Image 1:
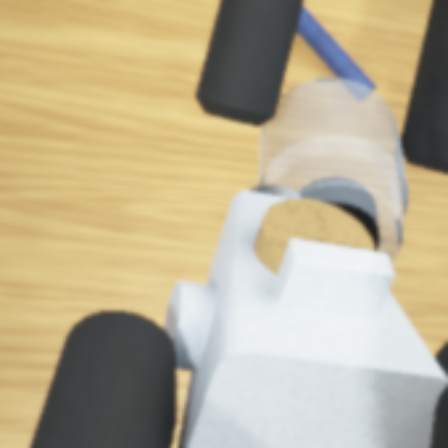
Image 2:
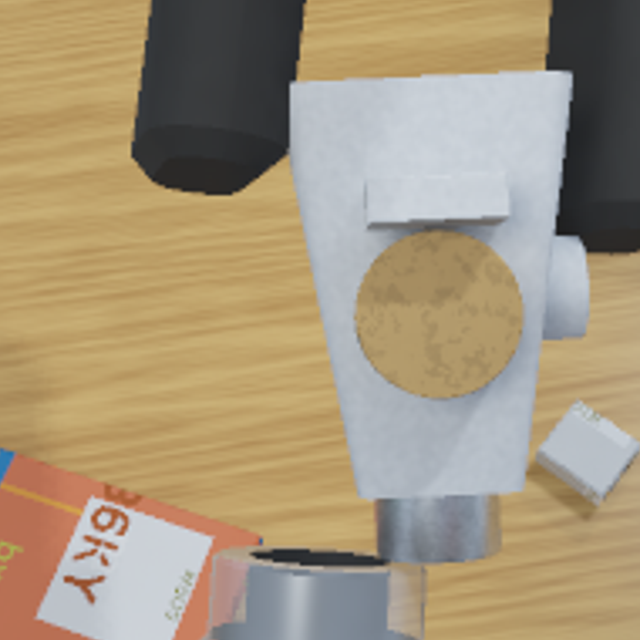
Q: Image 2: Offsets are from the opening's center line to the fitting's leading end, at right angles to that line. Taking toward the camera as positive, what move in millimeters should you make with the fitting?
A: -1.4 mm

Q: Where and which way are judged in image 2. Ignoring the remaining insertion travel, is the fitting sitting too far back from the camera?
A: No.

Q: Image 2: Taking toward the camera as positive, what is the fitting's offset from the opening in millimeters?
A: 1.4 mm

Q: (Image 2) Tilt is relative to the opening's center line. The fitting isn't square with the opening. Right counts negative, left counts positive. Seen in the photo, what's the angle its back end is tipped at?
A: 6°

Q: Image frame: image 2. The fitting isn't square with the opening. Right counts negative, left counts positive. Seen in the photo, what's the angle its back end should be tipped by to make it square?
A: -6°

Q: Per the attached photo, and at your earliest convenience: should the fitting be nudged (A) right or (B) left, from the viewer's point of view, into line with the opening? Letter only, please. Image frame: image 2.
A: B

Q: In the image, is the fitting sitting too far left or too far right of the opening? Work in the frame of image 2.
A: Right

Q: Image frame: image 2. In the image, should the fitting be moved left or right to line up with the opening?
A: Left

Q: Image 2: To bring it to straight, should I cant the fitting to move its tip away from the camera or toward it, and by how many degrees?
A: Tip toward the camera, 3°
